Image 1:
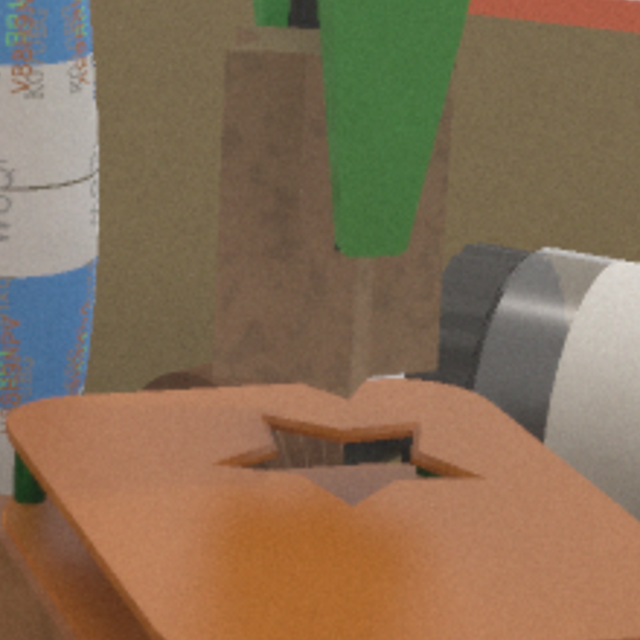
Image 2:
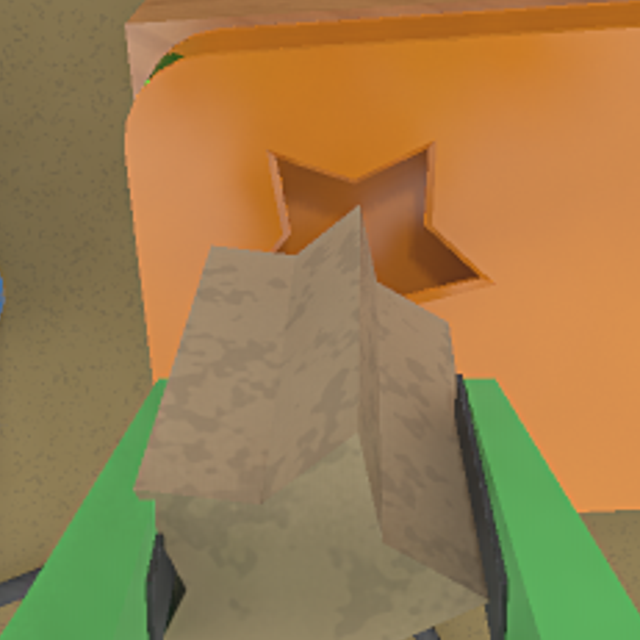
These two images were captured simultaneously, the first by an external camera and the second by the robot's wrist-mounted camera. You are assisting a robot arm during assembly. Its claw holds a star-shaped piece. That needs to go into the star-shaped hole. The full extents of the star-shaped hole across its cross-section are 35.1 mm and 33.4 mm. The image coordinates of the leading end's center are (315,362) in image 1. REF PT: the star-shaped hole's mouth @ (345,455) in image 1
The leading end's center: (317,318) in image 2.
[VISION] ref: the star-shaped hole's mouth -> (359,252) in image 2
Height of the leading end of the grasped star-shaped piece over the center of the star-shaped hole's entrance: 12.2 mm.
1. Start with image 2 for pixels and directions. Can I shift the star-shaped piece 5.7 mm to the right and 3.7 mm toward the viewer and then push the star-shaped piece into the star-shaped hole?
No. Turn the star-shaped piece 13° clockwise, as seen from its tail end. Then make that move, and guide it straight in.
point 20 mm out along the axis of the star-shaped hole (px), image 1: (353,322)
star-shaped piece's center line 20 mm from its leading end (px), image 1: (321,228)
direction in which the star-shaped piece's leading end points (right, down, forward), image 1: [-0.03, 0.98, 0.21]
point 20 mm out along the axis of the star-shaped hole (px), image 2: (361,324)
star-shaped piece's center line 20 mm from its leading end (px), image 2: (309,409)
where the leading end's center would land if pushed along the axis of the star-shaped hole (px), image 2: (319,275)
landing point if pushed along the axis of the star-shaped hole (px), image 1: (310,442)
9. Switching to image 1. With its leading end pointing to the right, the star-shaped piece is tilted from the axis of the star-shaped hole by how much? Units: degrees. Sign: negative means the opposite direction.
1
